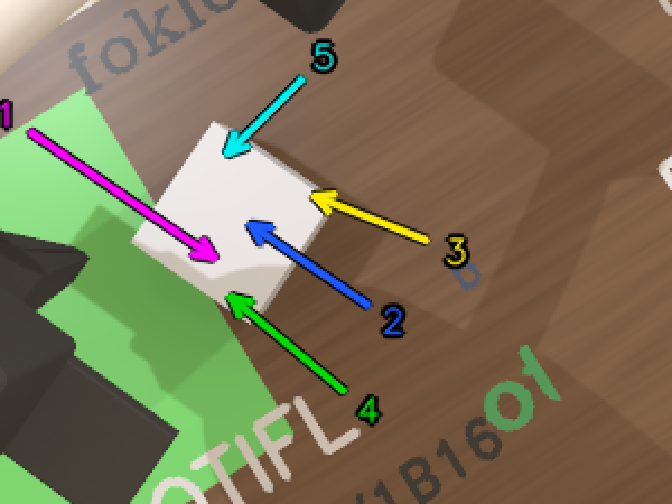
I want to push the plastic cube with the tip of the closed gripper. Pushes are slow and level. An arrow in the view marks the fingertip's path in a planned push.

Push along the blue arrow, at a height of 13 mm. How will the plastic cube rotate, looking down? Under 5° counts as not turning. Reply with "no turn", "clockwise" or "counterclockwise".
no turn
